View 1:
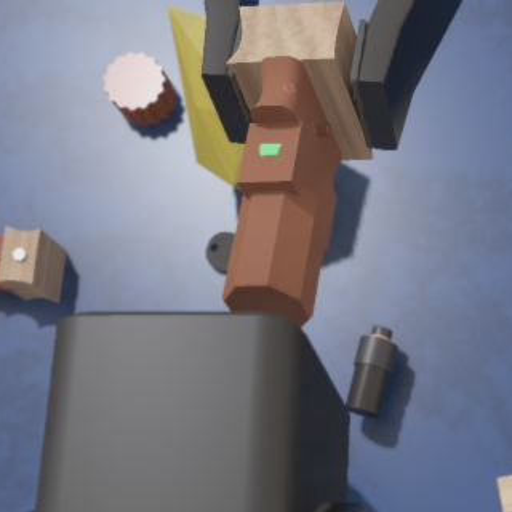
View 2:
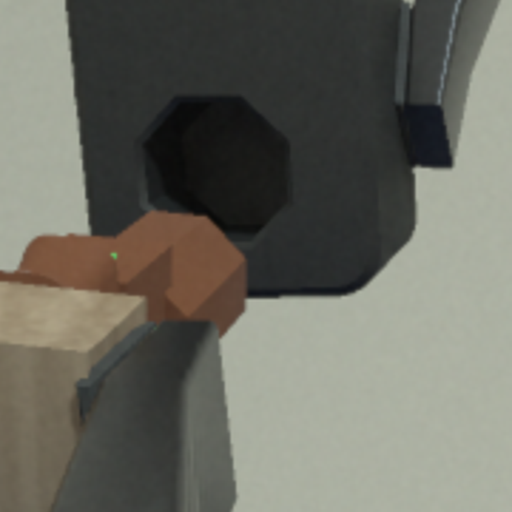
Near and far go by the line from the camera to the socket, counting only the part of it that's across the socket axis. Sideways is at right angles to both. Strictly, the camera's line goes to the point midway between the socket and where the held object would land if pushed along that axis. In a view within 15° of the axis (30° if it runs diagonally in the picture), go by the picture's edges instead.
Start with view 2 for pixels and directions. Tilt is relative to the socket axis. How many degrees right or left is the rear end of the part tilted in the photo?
3° left.
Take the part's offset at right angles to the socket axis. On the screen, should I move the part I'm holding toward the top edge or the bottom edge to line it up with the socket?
top
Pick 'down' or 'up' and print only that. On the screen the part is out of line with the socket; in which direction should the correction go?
up
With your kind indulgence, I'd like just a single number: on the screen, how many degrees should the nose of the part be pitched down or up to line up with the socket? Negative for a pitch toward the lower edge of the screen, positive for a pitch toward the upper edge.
-8°
